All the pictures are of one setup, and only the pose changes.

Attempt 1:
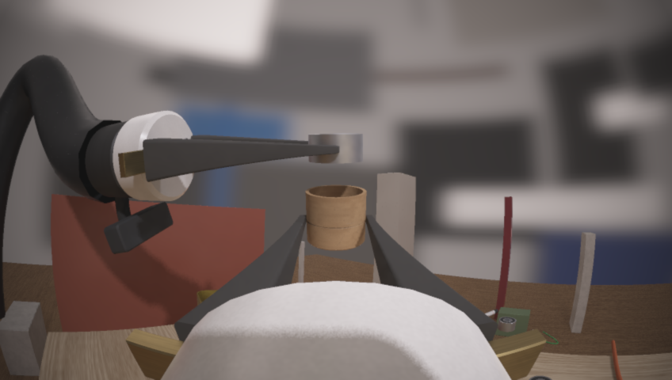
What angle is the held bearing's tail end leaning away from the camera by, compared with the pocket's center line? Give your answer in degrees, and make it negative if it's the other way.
1
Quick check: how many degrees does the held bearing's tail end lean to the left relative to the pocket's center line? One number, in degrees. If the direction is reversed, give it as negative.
1
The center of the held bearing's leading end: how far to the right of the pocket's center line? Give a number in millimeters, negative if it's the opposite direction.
0
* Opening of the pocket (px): [336, 190]

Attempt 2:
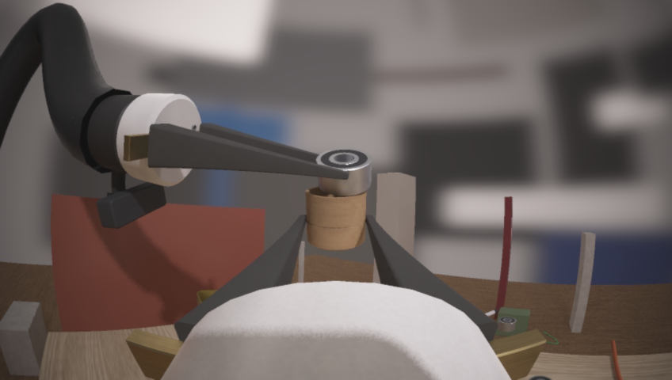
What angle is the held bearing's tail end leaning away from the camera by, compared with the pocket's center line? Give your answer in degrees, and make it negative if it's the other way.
-18
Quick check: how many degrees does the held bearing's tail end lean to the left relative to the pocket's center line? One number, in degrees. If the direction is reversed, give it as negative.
1
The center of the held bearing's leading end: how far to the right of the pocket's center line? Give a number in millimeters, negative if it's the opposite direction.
5
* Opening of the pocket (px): [336, 190]

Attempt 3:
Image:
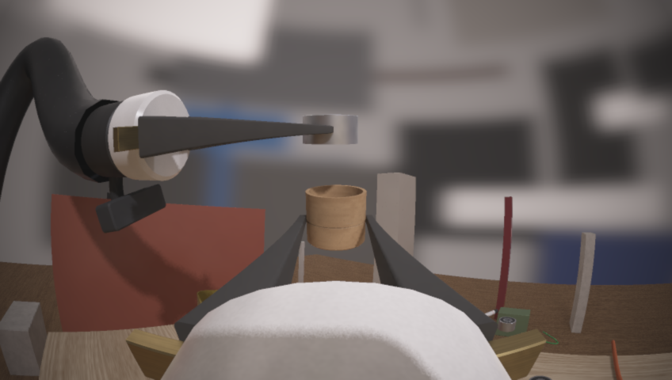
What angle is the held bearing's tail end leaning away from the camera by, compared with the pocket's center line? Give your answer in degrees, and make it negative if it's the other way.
0
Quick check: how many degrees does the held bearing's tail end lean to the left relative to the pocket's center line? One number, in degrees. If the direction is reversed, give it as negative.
0
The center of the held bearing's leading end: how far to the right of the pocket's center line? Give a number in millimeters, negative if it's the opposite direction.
-3
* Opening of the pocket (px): [336, 190]

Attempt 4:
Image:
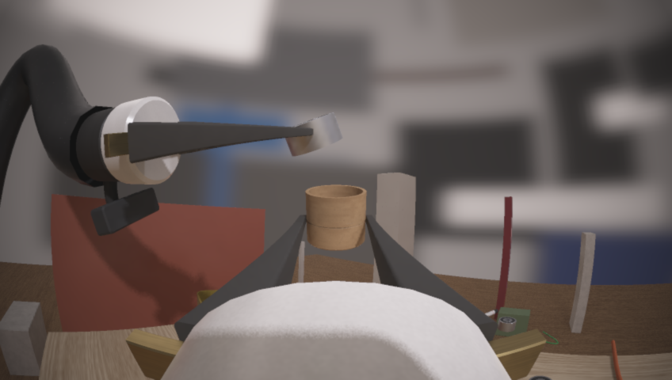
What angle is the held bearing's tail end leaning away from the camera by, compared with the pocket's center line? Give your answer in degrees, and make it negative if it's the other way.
-4
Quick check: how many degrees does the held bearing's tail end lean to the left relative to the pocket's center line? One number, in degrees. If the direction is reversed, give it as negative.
19
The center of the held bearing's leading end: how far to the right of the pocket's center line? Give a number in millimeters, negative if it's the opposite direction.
-11
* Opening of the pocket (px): [336, 190]

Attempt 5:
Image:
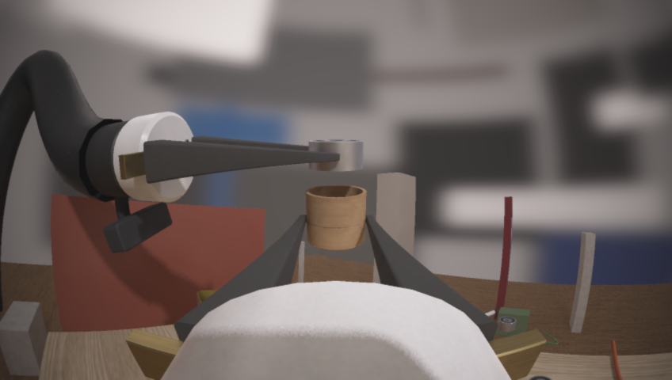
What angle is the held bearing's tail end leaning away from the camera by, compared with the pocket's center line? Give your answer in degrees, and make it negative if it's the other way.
0
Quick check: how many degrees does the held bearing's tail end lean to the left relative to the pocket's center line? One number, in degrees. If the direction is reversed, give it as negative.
0
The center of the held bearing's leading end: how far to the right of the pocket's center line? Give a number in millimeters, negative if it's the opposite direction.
0
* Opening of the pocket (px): [336, 190]

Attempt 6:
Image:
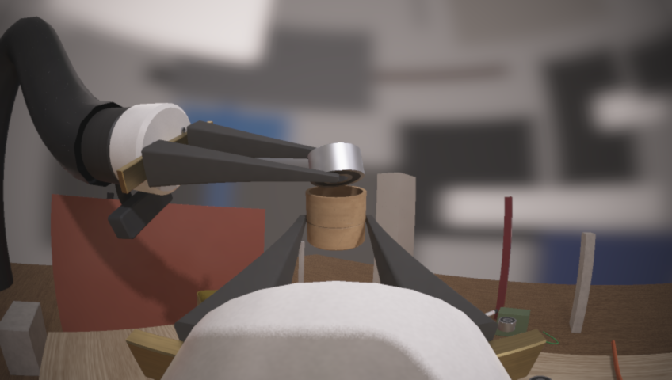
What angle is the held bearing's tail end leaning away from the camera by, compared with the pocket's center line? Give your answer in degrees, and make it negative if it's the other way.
28
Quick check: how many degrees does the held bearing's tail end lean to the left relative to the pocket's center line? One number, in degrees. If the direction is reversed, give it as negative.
7
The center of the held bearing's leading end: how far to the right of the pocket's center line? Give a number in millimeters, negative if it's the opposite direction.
1
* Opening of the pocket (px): [336, 190]

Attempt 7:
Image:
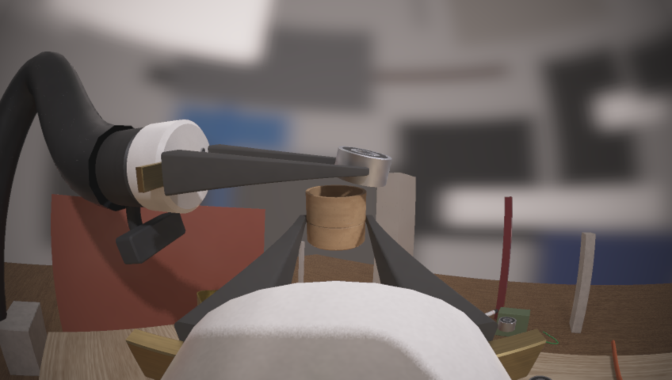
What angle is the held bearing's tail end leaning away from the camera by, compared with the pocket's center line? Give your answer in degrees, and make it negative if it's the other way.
-3
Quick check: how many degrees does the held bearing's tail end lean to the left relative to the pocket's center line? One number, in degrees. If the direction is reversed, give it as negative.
-11
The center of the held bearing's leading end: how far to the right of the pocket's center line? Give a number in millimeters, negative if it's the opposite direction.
14
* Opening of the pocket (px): [336, 190]

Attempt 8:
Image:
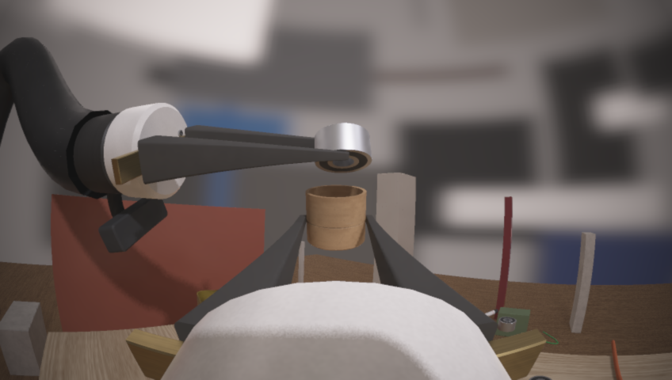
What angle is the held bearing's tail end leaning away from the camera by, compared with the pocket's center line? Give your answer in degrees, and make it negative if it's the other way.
31
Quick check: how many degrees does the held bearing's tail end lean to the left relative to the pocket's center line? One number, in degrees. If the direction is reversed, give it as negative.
3
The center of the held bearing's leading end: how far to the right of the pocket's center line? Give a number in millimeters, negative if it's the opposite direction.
4
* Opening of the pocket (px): [336, 190]
